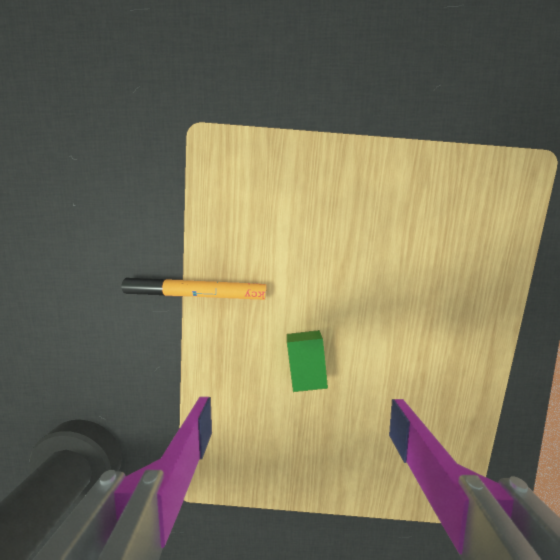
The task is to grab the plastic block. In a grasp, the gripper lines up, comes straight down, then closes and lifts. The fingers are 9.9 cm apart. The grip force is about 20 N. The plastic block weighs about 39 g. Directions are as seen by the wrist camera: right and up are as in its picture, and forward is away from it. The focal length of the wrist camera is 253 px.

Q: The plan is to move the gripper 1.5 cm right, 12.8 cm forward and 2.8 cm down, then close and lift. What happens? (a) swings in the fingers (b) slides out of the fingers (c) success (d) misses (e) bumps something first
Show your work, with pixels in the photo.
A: Open fingertips: (258, 376) and (351, 377)
Their height above the table: 0.6 cm
Way in: clear.
The fingers overlap it by 1.8 cm from their tips.
Width at the pads: 3.5 cm
Once gripped, the pads press on it head-on.
Weight: about 39 g
Center of mass: (306, 360), 2.1 cm horizontally from the middle of where it's gripped
The pads can hold that.
Answer: c
